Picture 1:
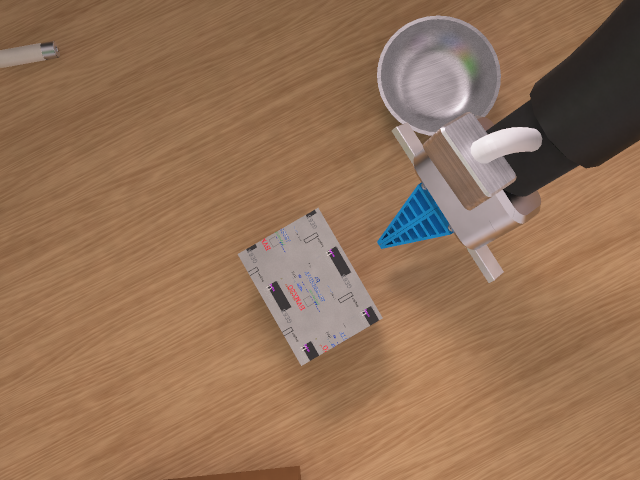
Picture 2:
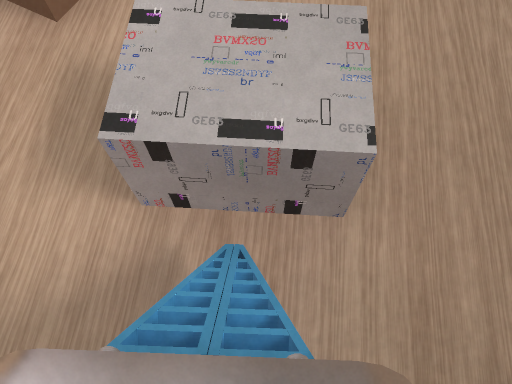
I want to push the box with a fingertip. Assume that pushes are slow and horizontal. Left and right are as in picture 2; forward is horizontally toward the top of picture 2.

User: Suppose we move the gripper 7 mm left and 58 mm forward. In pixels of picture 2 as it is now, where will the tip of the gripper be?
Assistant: [220, 124]

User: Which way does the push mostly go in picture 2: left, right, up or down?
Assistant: up

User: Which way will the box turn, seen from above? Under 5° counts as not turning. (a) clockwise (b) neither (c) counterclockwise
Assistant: a
